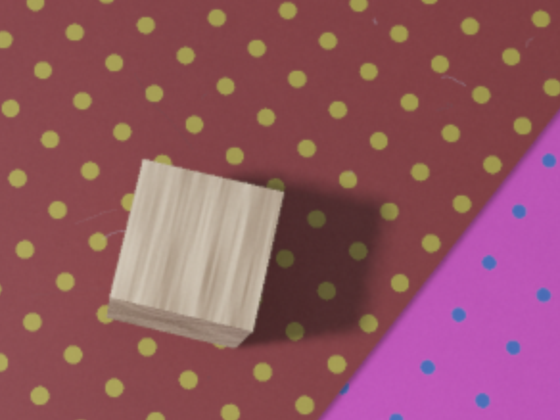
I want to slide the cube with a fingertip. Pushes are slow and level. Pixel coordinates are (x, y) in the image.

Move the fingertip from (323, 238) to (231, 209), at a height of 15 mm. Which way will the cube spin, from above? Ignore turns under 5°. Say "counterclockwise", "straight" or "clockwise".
counterclockwise
